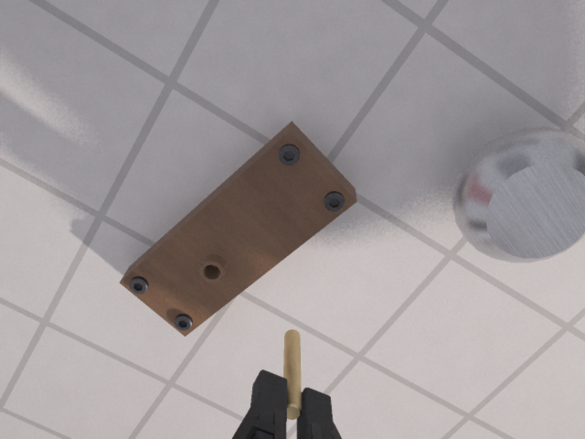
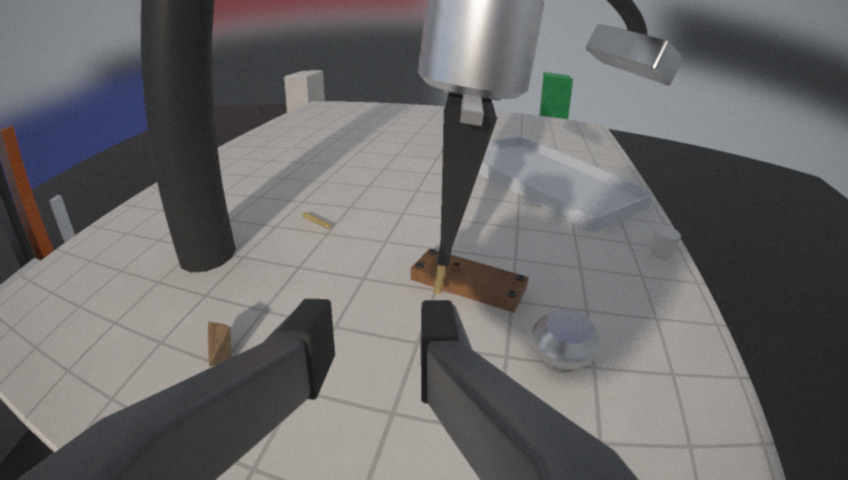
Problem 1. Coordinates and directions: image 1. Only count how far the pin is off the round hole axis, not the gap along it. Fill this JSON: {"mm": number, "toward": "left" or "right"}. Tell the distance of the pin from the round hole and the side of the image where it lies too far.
{"mm": 33.1, "toward": "right"}
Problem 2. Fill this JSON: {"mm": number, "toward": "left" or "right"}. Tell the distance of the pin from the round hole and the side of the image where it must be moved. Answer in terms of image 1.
{"mm": 33.1, "toward": "left"}
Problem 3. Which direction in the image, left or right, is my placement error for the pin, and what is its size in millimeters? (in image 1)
Right, 33.1 mm
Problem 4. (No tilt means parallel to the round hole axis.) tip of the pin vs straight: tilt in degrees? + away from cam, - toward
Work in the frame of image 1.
+5.8°
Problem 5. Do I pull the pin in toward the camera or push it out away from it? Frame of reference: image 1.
Pull it in toward the camera, 20.8 mm.
